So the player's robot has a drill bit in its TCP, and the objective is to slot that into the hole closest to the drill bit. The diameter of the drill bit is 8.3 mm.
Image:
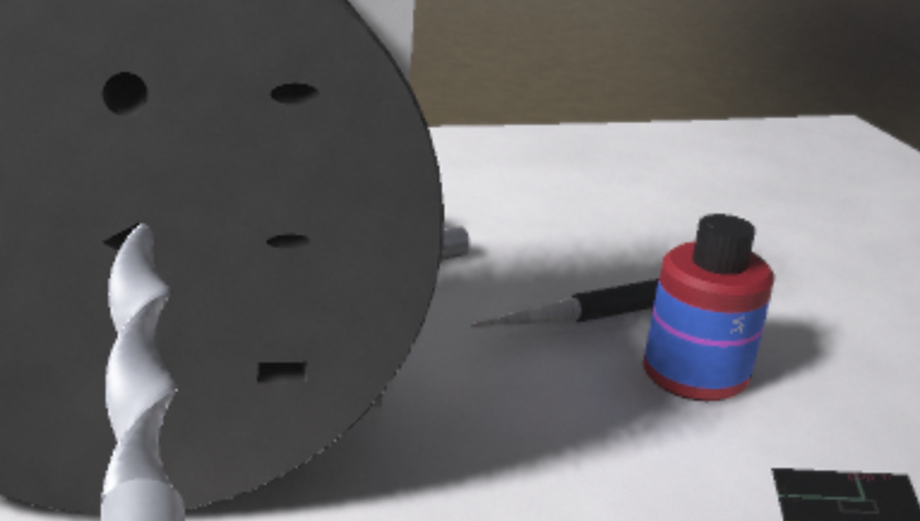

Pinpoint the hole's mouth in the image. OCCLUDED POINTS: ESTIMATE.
[125, 94]

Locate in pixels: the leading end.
[139, 249]

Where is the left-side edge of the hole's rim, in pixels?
[102, 92]

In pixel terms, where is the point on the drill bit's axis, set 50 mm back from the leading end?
[142, 490]

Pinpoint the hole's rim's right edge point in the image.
[148, 96]

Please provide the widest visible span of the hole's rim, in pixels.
46 px

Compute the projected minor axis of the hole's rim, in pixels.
44 px

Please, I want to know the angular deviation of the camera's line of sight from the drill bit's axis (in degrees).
30 degrees

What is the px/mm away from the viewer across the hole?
4.8

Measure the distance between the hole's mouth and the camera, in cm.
21.4 cm

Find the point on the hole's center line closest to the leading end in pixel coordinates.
[109, 232]

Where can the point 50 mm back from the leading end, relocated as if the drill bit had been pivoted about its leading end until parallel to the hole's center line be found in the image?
[129, 459]

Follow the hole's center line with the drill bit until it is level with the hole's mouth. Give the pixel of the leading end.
[146, 106]

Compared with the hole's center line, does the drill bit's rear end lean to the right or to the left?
right

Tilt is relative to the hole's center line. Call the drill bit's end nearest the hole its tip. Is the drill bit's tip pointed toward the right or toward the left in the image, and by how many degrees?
Toward the left, 2°

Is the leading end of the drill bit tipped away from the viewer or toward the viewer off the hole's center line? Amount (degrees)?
toward, 5 degrees

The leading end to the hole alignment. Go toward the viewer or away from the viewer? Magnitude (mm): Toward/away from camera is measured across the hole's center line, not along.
toward, 2.3 mm

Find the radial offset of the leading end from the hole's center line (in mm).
5.0 mm
